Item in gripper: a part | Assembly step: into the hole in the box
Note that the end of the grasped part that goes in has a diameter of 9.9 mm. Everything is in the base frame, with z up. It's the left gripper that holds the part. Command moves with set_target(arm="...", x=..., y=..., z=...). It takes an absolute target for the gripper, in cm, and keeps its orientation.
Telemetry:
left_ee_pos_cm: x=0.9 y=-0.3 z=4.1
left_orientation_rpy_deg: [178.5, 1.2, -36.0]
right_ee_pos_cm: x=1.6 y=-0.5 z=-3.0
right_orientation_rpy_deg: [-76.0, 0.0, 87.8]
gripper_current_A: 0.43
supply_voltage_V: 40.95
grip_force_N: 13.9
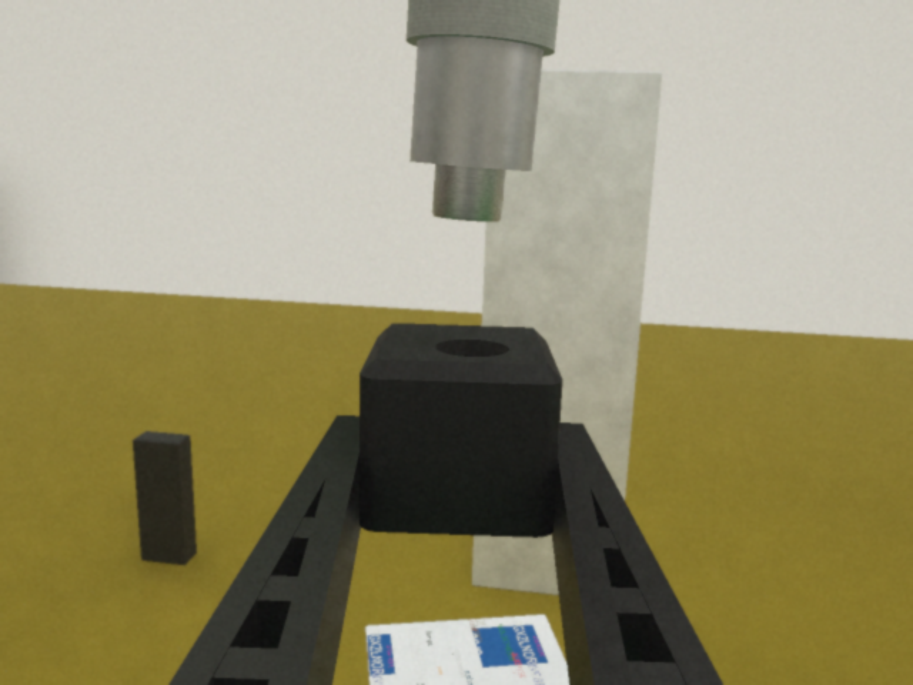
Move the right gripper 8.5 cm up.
set_target(arm="right", x=1.6, y=-0.5, z=5.5)
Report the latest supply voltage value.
40.95 V
